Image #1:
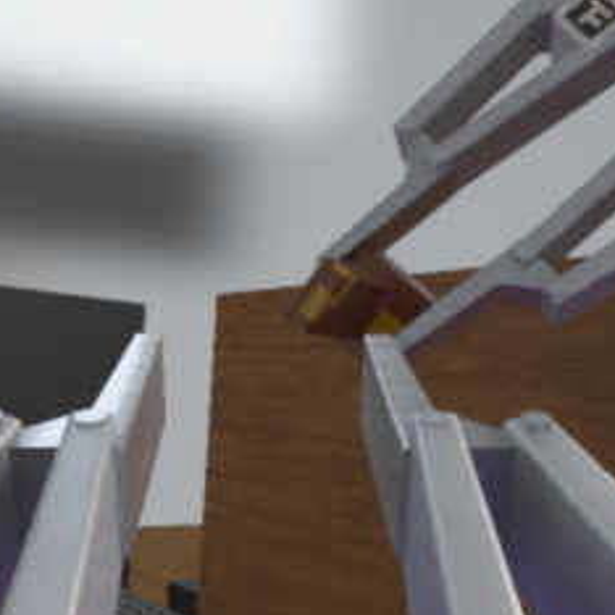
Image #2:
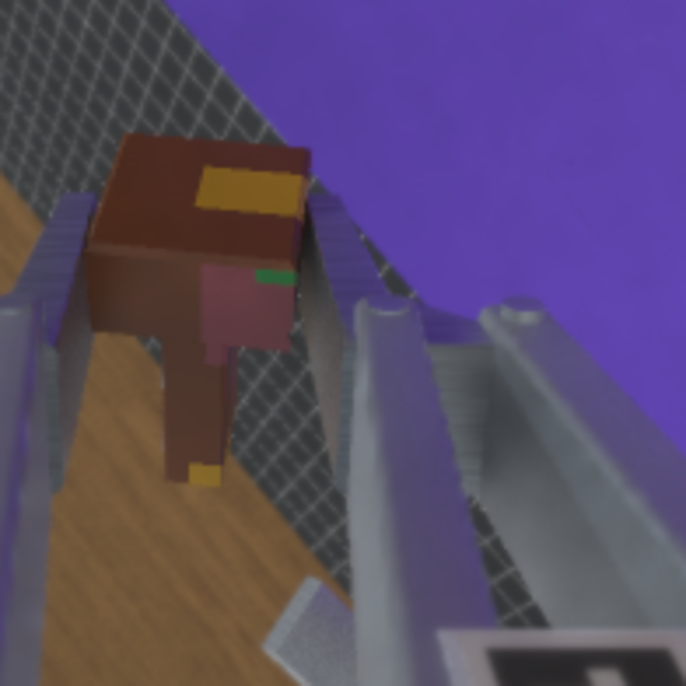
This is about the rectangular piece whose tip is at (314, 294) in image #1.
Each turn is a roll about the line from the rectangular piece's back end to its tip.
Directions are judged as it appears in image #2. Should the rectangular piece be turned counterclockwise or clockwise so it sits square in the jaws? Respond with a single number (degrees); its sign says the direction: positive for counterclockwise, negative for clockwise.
+8
